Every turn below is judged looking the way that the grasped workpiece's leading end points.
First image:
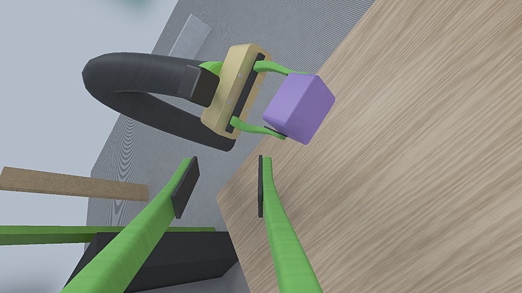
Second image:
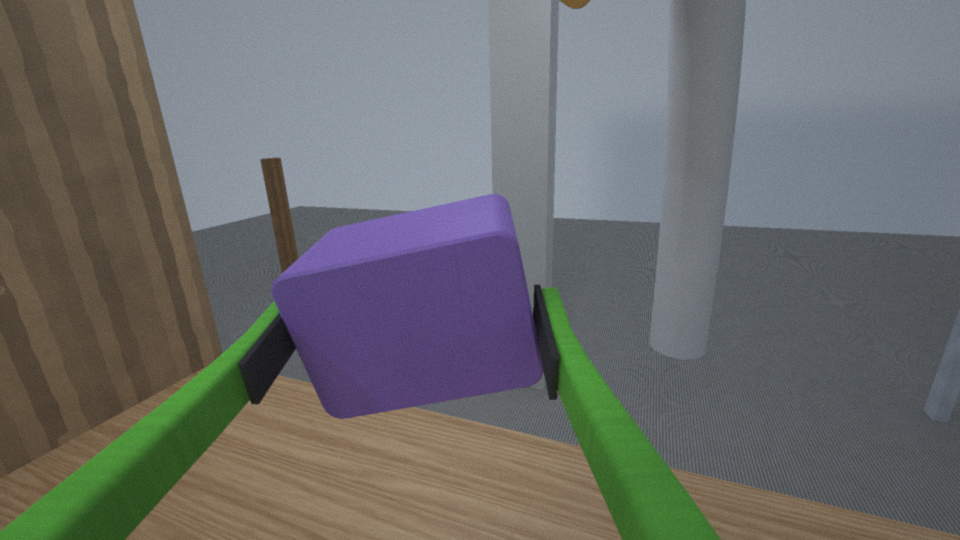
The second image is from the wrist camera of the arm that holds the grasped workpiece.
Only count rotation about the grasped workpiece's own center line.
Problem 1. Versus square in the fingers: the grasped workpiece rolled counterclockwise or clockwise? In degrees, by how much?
11° counterclockwise

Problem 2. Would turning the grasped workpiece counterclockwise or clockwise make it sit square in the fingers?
clockwise
